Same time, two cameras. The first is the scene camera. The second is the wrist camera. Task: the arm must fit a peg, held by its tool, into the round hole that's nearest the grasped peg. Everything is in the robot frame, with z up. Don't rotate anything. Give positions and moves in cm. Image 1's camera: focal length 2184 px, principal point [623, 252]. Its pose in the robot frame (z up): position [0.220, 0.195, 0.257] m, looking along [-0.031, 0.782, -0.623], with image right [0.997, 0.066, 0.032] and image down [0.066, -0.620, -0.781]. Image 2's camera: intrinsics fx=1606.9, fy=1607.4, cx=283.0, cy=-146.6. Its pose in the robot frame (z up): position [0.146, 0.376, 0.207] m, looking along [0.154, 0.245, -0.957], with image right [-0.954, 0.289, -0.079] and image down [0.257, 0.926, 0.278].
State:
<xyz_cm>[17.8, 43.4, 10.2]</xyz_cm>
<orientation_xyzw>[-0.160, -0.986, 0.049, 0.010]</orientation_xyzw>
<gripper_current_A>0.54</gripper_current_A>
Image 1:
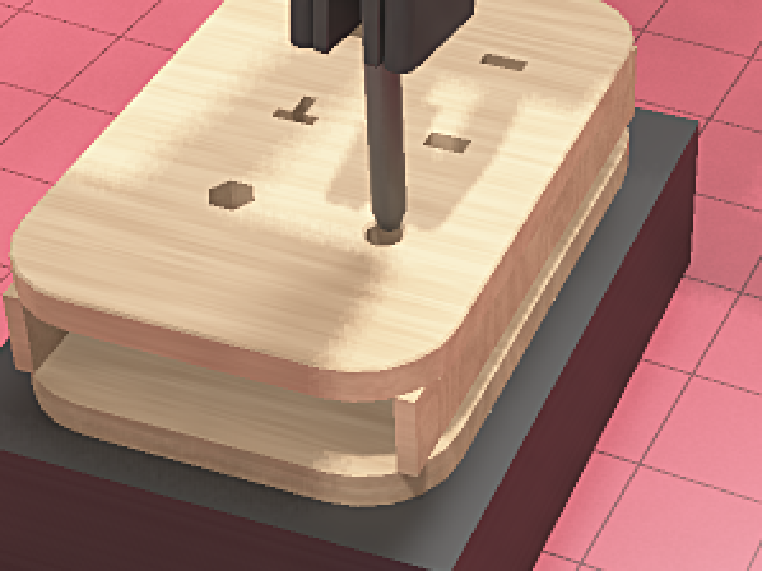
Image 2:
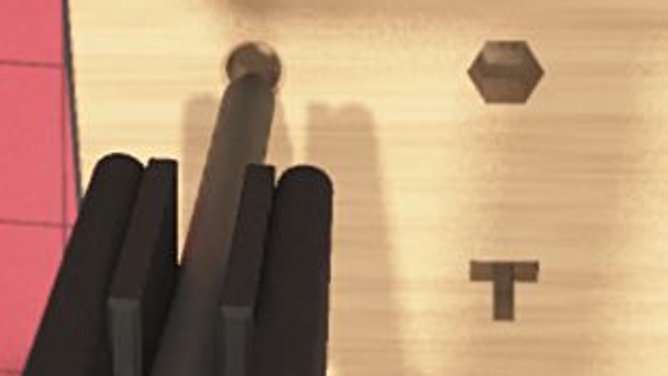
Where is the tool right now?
[17.8, 43.4, 10.2]

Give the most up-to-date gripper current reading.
0.54 A

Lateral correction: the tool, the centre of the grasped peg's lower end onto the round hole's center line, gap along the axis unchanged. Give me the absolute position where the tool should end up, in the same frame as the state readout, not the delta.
[17.7, 43.3, 10.2]
